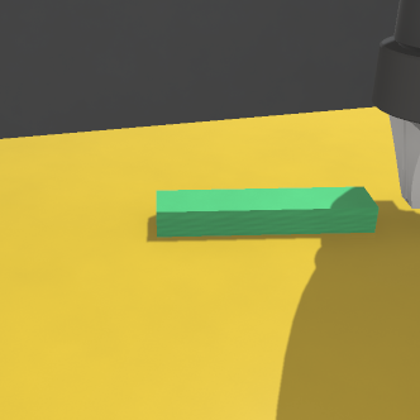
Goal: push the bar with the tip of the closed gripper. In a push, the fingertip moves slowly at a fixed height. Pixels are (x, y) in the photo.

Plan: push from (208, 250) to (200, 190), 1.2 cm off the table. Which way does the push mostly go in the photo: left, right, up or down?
up

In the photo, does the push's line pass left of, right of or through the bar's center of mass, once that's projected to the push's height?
Left of it

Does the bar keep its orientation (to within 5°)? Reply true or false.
false
